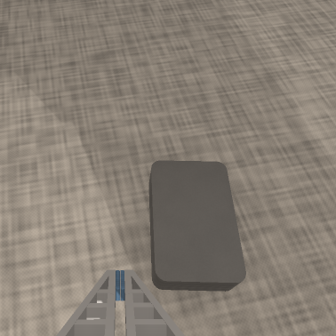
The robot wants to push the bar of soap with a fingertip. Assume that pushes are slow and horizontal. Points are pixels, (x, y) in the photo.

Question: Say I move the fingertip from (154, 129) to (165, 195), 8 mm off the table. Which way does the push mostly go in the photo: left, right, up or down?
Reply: down

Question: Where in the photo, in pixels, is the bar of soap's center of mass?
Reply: (190, 221)

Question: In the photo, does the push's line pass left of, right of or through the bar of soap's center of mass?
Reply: Left of it

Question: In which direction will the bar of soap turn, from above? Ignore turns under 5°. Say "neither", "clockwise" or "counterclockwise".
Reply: counterclockwise
